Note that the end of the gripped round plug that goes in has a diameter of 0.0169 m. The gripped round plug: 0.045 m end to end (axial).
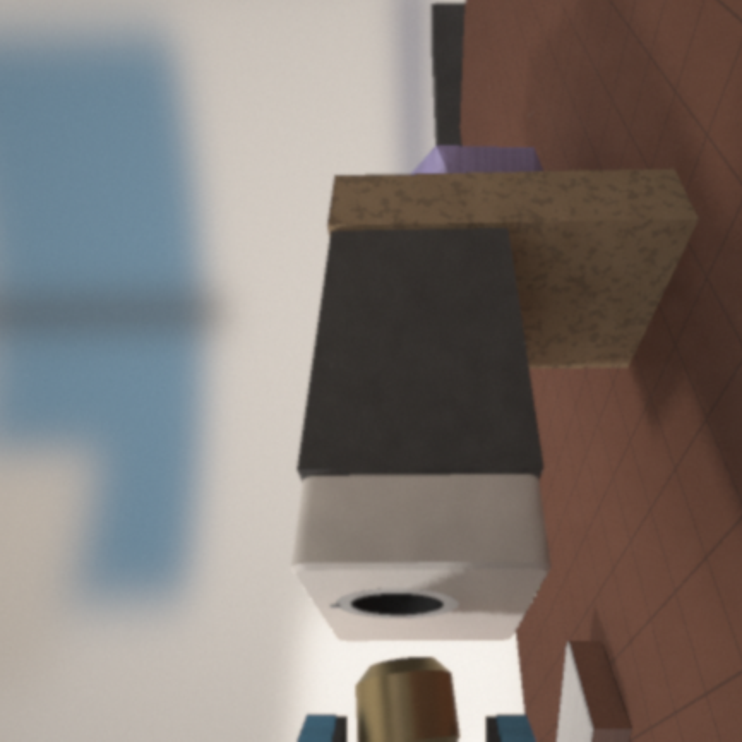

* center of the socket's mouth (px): [397, 604]
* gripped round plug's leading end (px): [402, 663]
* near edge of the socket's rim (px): [397, 592]
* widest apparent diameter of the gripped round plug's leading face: 67 px
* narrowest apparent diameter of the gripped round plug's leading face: 11 px
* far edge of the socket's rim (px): [397, 615]
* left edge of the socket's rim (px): [350, 604]
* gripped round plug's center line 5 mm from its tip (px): [405, 697]
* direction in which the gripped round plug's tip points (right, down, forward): [-0.11, -0.77, 0.62]
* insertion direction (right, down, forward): [0.00, -0.78, 0.63]
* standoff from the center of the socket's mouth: 0.0096 m
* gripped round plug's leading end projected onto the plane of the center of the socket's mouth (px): [403, 603]
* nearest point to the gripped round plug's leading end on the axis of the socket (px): [396, 663]
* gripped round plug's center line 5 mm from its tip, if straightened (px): [401, 697]

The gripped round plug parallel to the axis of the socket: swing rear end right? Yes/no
no

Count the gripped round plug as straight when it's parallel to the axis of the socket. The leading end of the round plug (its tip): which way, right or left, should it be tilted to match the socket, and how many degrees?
Right, 7°

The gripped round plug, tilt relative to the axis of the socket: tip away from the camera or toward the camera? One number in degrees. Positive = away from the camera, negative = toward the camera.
0

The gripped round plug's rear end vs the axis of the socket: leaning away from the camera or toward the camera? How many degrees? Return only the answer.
0 deg

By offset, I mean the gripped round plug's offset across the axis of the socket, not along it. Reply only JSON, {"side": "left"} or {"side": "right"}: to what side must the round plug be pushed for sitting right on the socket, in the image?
{"side": "left"}

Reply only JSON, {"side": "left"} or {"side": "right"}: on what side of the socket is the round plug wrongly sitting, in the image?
{"side": "right"}
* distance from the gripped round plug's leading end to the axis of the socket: 0.0013 m
